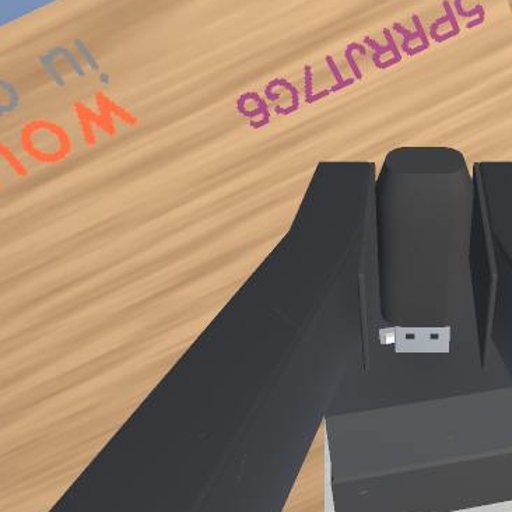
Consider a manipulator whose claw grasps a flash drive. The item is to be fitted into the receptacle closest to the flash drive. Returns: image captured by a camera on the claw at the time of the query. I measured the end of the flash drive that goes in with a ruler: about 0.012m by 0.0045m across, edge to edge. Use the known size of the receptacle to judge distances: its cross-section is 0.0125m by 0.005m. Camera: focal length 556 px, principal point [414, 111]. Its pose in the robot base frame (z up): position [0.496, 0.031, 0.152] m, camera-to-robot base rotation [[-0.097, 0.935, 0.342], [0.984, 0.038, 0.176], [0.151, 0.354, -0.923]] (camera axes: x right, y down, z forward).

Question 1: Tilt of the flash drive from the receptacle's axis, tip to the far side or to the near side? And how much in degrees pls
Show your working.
If it were straight, the flash drive would be seen about 46° from end-on
It's seen about 37° from end-on
Its tail end leans 46 - 37 = 9° to the near side, so its tip points to the far side
Final answer: 9 degrees to the far side

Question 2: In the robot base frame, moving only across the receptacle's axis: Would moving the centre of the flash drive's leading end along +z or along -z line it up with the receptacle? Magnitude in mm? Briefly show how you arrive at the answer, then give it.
Move right ≈ -3.5 mm, along [-0.14, 0.98, 0.11]
Move to the far side ≈ 6.2 mm, along [-0.02, 0.11, -0.99]
z: -3.5 × 0.11 + 6.2 × -0.99 = -6.5 mm
Final answer: 6.5 mm -z

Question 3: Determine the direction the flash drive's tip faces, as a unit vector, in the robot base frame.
[0.98, 0.12, -0.17]

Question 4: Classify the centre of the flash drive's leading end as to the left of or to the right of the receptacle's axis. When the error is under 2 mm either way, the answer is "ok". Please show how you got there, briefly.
Tip at [421, 344], receptacle at [405, 333]
Gap along the axis ≈ 2.3 mm
Pushed straight in, it lands at [422, 352]
Its miss has a component of 15.2 px right
Scale that way ≈ 4.3 px/mm
Offset = 15.2 / 4.3 = 3.5 mm
Final answer: Right

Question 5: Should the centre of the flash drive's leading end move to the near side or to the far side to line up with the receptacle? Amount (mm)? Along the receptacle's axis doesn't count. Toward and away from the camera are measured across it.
6.2 mm to the far side

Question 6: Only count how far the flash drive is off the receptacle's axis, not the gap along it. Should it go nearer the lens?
No

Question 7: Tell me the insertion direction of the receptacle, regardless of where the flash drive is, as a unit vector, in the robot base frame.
[0.99, 0.14, 0.00]

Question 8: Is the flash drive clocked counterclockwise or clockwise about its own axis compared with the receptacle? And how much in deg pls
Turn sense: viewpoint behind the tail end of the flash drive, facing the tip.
9 degrees clockwise

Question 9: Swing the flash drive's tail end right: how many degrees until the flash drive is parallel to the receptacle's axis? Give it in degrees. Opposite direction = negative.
-2

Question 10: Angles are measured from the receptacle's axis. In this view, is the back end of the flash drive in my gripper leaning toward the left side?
No
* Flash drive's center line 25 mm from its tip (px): [423, 264]
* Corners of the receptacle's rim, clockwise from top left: [378, 329], [429, 321], [433, 336], [380, 344]
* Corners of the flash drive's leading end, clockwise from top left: [395, 335], [447, 335], [448, 353], [394, 352]
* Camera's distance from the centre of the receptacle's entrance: 14.2 cm
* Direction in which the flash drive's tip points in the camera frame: [0.00, 0.86, 0.51]
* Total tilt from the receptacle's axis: 10 degrees
